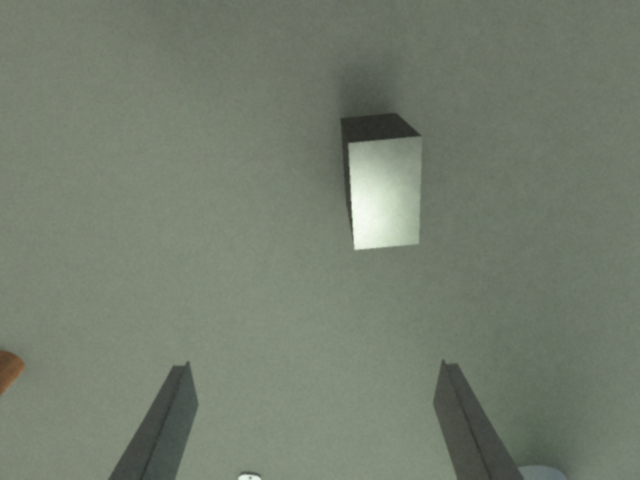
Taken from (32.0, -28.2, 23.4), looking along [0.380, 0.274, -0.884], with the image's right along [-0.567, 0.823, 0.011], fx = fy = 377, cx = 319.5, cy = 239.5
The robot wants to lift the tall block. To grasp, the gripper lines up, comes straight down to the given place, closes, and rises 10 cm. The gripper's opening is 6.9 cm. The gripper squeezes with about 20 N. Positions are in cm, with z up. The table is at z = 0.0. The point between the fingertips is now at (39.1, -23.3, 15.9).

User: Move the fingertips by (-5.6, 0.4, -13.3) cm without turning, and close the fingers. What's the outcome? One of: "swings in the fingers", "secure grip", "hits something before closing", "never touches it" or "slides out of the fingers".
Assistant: secure grip

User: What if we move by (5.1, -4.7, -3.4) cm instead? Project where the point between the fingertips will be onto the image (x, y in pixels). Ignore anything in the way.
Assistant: (139, 339)

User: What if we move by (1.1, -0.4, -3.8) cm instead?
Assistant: (290, 315)

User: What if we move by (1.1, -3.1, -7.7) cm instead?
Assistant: (246, 234)

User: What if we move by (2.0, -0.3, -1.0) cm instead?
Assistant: (273, 390)
